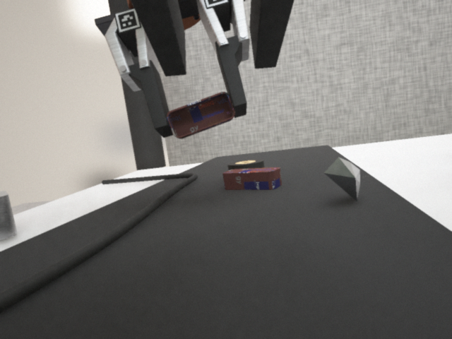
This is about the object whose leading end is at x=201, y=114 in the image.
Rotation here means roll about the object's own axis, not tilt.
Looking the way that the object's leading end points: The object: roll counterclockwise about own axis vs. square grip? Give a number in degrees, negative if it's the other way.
-5
